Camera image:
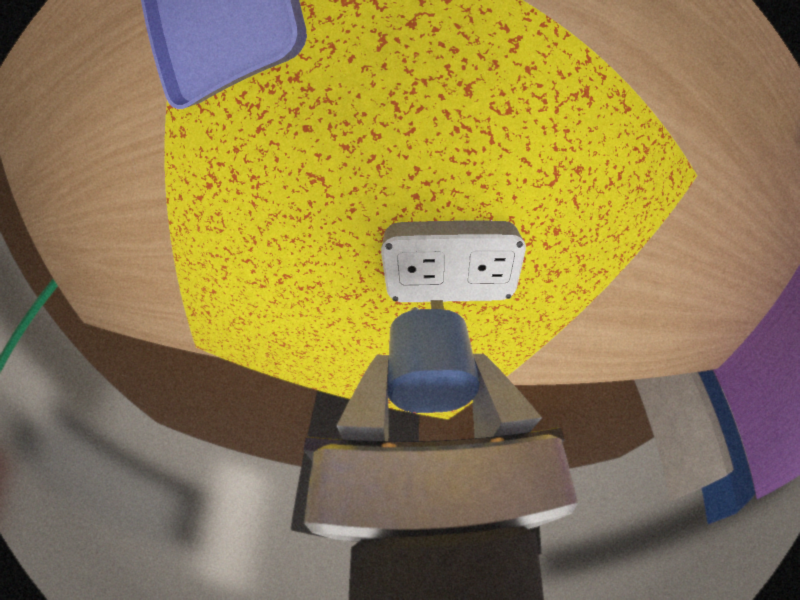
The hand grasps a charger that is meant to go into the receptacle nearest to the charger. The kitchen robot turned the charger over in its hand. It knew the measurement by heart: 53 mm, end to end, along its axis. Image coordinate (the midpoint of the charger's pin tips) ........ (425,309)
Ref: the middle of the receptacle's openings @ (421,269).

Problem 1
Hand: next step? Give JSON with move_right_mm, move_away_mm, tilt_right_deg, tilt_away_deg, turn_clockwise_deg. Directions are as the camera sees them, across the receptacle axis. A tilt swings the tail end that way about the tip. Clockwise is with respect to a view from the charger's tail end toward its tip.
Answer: {"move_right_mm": -2.3, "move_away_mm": 3.0, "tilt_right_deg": -3, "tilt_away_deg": 5, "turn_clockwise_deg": -4}
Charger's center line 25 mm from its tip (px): (429,345)
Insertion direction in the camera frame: [0.05, -0.70, 0.72]
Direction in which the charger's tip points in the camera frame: [0.00, -0.64, 0.77]
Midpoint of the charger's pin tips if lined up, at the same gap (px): (421,313)
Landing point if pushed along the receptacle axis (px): (424,265)
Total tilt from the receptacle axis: 5 degrees
